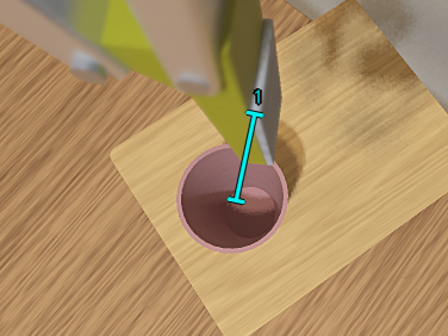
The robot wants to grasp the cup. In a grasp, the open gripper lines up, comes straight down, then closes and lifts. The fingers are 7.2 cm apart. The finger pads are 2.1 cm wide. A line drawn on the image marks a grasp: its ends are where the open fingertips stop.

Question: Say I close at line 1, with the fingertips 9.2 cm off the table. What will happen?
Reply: It's held firmly, and lifts cleanly.
